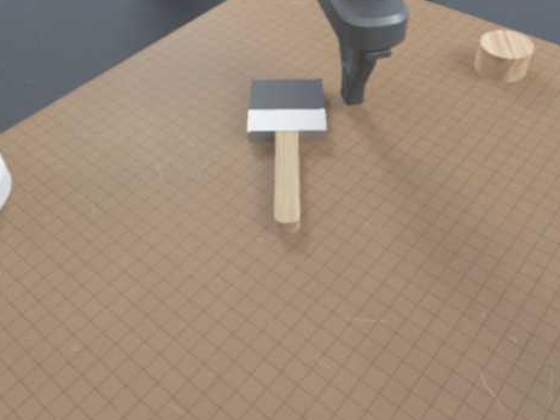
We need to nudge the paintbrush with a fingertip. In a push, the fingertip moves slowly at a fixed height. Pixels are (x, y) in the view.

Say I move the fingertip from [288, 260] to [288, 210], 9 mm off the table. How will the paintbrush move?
It slides along with almost no turn.
